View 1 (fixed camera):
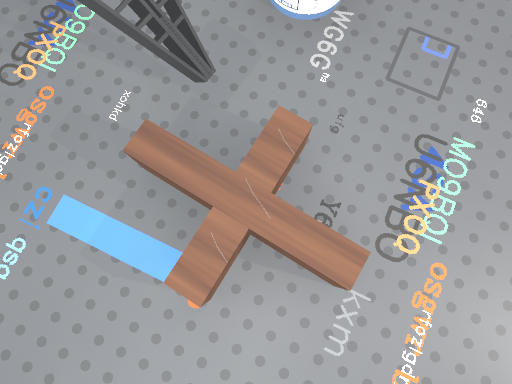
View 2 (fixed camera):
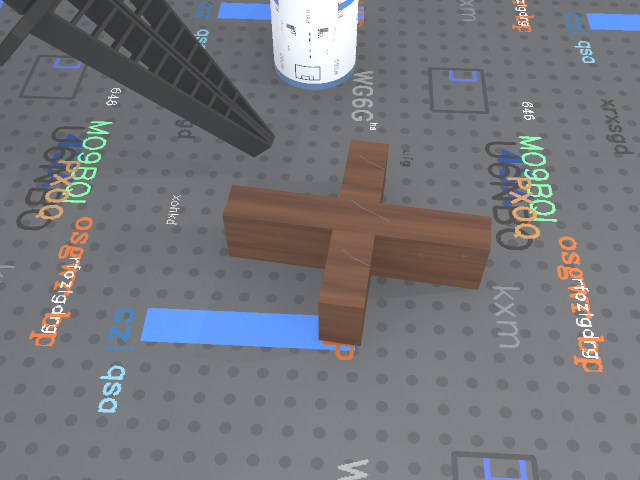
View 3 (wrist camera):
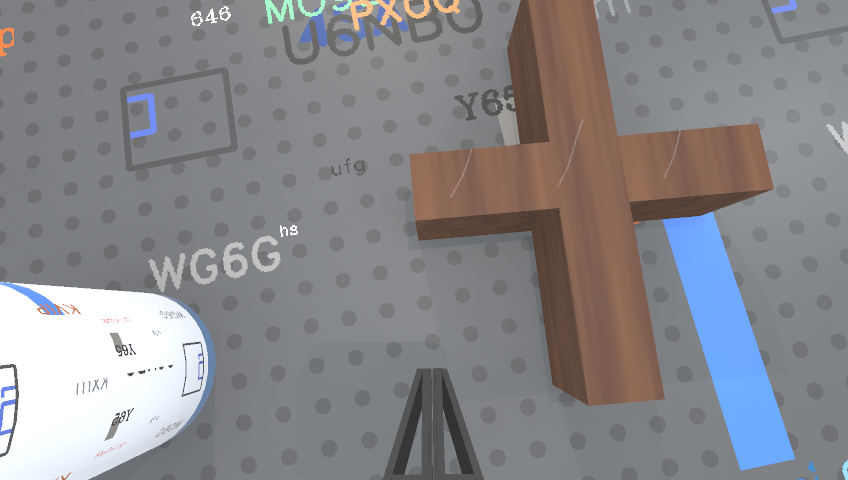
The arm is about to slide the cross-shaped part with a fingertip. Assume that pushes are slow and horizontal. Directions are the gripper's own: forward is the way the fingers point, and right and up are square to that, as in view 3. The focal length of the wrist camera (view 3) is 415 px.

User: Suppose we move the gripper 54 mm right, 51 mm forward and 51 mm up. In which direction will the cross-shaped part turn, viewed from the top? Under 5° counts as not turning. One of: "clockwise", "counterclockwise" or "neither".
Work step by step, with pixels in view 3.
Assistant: The push goes from (432, 384) to (594, 150).
In view 3, it goes mostly up.
The center of mass is at (570, 188). Projected to the push's height, it's at (574, 184).
The push's line passes through the center of mass.
Pushing up, through the center of mass, slides it with almost no turn.
Answer: neither

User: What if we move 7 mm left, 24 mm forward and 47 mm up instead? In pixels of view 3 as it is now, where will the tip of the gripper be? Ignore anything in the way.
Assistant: (405, 205)
